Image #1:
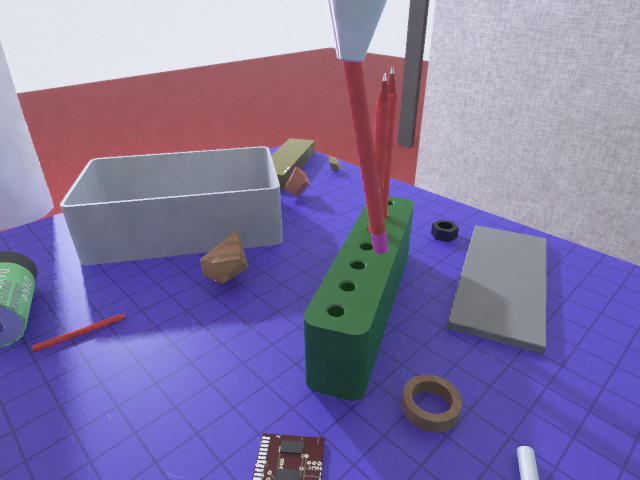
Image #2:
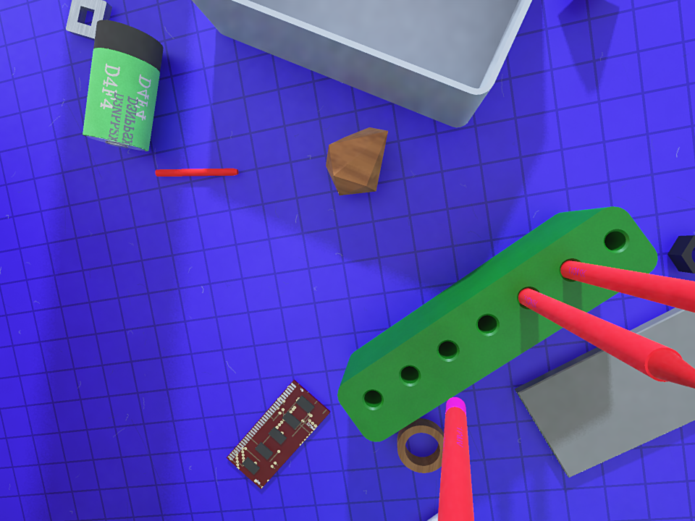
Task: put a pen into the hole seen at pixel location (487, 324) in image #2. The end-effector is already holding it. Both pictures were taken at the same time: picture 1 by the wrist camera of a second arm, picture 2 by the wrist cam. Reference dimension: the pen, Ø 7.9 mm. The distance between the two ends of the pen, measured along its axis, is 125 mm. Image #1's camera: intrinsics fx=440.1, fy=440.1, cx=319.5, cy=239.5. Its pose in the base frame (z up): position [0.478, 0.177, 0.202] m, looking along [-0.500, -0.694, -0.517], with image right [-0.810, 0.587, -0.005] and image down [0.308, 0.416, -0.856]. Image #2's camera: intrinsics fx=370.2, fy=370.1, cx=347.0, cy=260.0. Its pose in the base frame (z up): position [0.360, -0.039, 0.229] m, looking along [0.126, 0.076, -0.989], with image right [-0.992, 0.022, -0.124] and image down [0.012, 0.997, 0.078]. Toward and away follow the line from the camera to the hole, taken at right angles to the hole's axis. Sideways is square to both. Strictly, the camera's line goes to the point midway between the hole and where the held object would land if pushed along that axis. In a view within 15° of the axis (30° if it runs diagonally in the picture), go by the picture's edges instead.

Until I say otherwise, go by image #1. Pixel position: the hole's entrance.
(366, 245)

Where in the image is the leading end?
(381, 250)

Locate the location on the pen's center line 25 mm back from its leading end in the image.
(375, 210)

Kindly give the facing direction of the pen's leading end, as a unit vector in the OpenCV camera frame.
[0.20, 0.84, 0.51]

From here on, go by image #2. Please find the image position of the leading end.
(455, 406)

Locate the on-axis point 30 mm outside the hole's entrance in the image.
(507, 344)

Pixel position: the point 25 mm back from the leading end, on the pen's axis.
(455, 430)

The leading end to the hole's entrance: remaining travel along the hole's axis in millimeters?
18.3 mm

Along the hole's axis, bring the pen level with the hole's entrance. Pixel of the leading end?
(449, 387)

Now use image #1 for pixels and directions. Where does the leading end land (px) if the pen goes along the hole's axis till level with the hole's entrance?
(379, 278)

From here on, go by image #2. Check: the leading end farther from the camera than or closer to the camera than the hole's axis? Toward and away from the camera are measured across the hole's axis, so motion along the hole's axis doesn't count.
farther

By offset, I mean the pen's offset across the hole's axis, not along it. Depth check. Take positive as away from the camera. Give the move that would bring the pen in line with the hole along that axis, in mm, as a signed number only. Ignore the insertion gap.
-17.7

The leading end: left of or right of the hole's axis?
left

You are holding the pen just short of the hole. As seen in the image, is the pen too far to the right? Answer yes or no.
No

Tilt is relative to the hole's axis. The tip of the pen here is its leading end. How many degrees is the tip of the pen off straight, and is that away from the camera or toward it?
10.2°, away from the camera

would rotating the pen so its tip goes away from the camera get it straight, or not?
no

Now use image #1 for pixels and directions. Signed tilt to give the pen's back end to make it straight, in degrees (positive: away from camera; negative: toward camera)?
+1.6°
